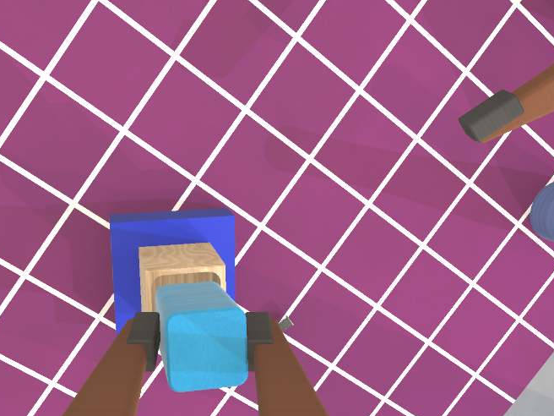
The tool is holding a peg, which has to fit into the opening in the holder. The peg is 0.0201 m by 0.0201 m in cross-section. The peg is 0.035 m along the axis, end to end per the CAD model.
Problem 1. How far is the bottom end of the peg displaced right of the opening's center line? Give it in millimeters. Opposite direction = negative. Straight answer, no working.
-0.3
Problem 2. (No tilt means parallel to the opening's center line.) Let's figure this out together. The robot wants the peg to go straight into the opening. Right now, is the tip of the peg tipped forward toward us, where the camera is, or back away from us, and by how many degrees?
Back away from us, 9 degrees.
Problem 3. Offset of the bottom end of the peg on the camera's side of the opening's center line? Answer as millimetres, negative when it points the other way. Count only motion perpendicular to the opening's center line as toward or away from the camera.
-0.9
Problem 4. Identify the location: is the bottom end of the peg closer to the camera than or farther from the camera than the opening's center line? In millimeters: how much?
0.9 mm farther
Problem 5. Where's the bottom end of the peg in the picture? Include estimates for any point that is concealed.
(189, 315)
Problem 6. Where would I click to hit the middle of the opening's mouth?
(187, 306)
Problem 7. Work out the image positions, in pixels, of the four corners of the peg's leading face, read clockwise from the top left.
(156, 287), (218, 282), (221, 342), (159, 348)
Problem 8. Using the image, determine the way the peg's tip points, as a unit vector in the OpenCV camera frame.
[-0.18, -0.09, 0.98]
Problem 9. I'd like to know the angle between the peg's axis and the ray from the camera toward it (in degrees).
16
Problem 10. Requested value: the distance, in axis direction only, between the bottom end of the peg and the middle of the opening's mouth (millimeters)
4.8
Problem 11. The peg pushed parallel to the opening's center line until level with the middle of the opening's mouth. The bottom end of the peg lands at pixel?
(186, 309)
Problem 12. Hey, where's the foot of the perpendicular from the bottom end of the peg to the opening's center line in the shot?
(189, 312)
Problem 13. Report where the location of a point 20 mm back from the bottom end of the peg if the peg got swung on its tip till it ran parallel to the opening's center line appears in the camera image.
(200, 343)
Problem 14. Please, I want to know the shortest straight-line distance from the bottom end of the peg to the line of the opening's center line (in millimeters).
1.0
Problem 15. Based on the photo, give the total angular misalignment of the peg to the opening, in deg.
9
